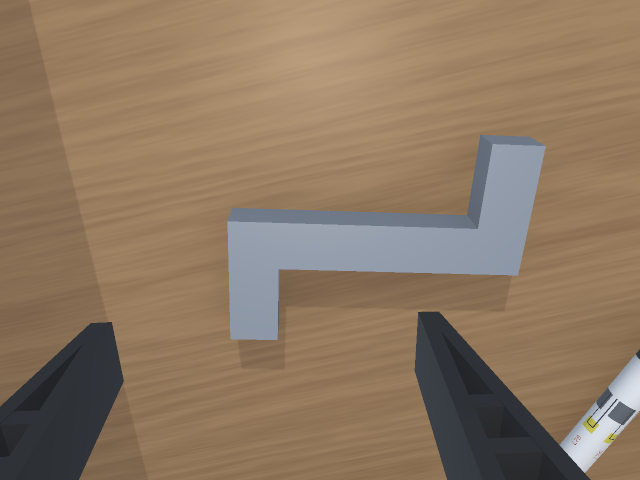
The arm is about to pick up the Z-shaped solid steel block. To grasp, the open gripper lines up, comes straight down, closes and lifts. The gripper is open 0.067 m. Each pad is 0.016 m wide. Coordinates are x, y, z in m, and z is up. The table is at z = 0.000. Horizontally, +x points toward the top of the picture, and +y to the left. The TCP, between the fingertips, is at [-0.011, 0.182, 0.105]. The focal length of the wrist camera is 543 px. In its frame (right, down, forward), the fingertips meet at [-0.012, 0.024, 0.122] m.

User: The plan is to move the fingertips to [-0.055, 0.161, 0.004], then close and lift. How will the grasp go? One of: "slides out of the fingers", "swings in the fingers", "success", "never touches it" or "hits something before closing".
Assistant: hits something before closing

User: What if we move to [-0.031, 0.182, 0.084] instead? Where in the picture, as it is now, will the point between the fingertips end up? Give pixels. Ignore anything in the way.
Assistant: [275, 364]
